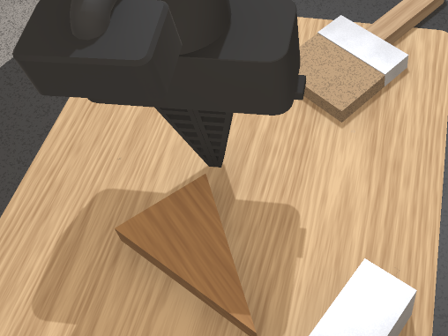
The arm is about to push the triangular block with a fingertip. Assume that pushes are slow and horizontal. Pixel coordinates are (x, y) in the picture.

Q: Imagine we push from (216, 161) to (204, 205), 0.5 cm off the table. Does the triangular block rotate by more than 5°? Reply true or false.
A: false
